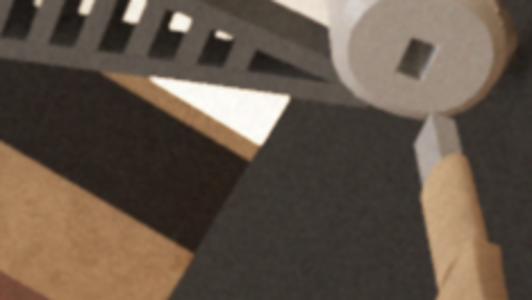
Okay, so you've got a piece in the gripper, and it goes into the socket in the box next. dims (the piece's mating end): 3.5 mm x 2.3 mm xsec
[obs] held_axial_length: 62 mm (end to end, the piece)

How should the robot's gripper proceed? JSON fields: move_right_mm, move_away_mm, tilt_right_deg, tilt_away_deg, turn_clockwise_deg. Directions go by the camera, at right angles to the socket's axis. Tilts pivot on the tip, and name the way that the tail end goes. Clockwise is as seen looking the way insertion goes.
{"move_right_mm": -0.2, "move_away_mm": 0.2, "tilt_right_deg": 0, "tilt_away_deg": 0, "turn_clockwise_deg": 0}

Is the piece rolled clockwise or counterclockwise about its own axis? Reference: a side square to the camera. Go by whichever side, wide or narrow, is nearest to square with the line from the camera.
clockwise

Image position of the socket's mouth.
(416, 59)

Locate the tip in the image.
(434, 131)

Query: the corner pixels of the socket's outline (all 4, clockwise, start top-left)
(412, 37), (438, 47), (421, 81), (395, 72)

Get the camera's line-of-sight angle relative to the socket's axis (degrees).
26°

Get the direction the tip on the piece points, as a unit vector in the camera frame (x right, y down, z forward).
[0.03, -0.43, 0.90]

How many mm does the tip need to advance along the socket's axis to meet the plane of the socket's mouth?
16 mm

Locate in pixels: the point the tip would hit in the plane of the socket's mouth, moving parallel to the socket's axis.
(418, 57)
